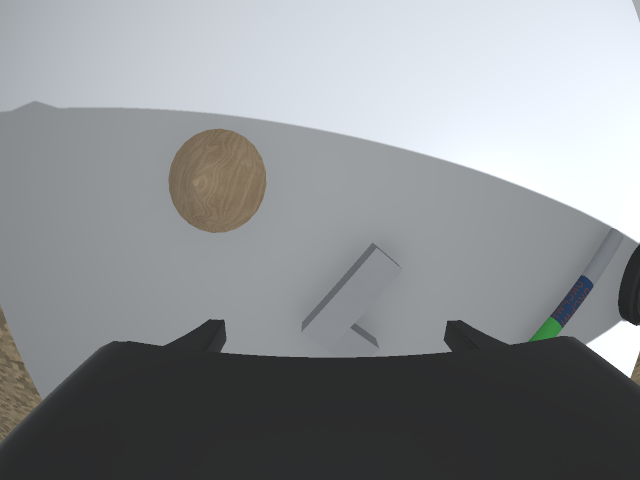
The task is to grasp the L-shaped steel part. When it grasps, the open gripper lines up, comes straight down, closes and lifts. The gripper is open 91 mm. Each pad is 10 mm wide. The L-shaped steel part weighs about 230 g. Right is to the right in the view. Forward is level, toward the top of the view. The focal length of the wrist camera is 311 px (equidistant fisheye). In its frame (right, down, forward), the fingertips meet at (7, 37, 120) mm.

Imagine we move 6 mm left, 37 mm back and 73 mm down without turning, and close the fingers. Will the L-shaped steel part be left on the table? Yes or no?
No
